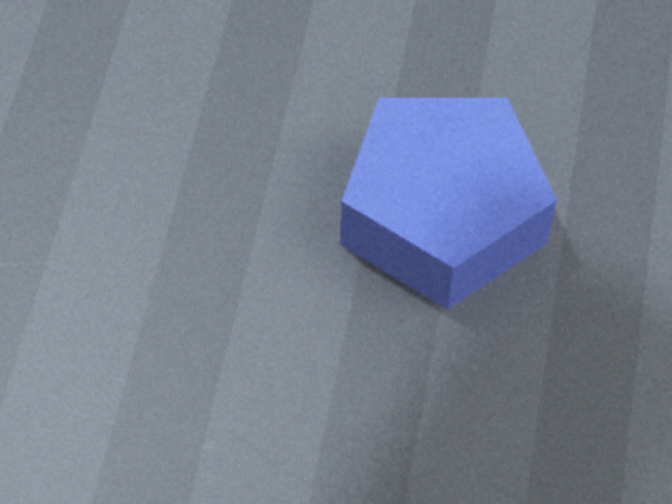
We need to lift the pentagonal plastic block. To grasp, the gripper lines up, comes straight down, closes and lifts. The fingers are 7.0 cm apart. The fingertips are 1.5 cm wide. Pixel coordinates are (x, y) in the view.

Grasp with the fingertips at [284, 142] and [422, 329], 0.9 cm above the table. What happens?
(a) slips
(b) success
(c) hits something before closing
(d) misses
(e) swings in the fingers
a
